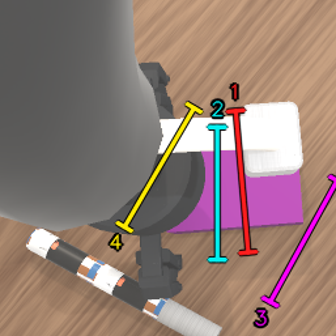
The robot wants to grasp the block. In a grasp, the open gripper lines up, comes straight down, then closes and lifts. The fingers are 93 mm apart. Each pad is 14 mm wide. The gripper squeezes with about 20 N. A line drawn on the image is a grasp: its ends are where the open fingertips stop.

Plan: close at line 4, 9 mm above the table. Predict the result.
It slips out as the fingers close.
